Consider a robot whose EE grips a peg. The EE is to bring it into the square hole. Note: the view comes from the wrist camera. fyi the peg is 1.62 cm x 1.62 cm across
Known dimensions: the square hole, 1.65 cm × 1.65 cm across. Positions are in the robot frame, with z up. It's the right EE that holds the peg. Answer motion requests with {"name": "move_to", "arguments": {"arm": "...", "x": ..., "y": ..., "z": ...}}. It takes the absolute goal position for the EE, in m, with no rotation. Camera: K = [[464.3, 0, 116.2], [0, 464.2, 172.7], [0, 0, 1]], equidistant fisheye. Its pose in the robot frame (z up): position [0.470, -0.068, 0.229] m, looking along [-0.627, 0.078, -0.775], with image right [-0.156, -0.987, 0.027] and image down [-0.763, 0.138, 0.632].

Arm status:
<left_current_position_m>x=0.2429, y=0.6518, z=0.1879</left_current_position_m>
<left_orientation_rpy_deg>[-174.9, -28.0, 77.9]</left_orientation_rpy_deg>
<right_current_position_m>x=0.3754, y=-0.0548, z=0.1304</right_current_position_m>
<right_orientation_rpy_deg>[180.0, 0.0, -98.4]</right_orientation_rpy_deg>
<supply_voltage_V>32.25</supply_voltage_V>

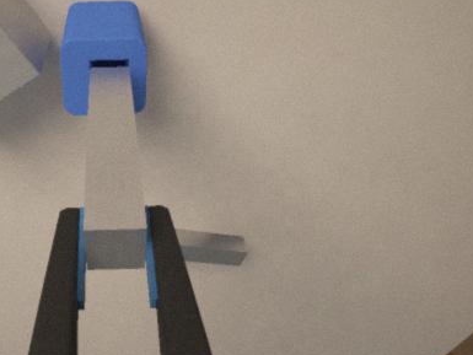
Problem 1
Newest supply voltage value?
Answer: 32.25 V
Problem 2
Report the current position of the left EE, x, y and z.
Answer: x=0.2429, y=0.6518, z=0.1879
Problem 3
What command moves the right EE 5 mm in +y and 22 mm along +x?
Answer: {"name": "move_to", "arguments": {"arm": "right", "x": 0.3974, "y": -0.0498, "z": 0.1304}}
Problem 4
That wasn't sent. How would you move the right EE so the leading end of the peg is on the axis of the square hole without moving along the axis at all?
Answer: {"name": "move_to", "arguments": {"arm": "right", "x": 0.3754, "y": -0.0549, "z": 0.1304}}
